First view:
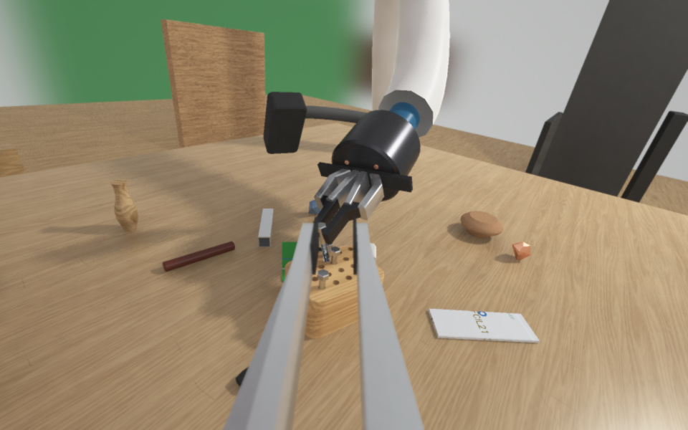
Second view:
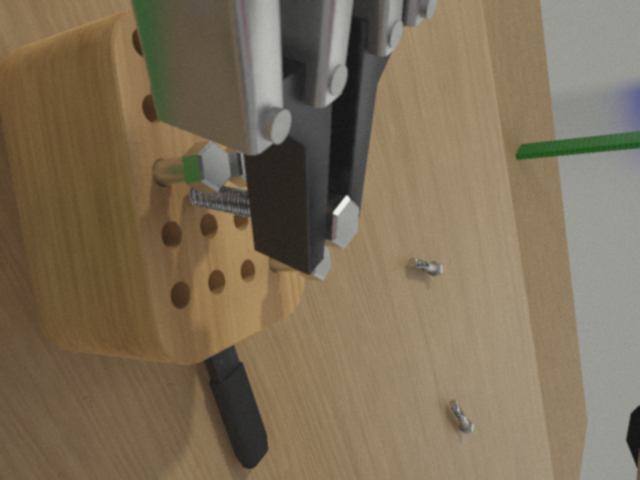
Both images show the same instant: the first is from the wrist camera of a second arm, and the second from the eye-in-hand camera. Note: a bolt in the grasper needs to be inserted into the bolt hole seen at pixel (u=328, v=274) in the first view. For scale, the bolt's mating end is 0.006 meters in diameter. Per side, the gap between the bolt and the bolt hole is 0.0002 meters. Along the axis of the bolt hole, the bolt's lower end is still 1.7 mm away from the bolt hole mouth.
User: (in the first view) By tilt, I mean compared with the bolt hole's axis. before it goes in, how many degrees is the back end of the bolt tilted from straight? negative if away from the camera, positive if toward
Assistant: +4°
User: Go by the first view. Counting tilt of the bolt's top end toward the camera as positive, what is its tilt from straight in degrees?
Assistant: 4°
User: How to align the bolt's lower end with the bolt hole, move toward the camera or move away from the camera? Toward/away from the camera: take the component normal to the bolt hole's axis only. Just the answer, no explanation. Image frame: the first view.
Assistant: Toward
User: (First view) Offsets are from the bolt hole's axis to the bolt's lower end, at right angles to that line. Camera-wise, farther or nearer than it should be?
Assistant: Farther
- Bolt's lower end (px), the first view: (326, 260)
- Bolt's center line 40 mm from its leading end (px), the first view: (320, 226)
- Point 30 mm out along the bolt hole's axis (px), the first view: (330, 246)
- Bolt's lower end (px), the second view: (197, 193)
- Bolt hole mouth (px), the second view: (241, 218)
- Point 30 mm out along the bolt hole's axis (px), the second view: (340, 213)
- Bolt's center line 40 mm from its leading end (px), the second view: (343, 222)
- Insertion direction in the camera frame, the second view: [-0.84, 0.02, 0.53]
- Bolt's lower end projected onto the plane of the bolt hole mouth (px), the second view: (192, 194)
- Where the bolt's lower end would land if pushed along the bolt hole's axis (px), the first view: (326, 262)
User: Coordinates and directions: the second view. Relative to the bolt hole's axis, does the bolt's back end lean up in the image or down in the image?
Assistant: Down
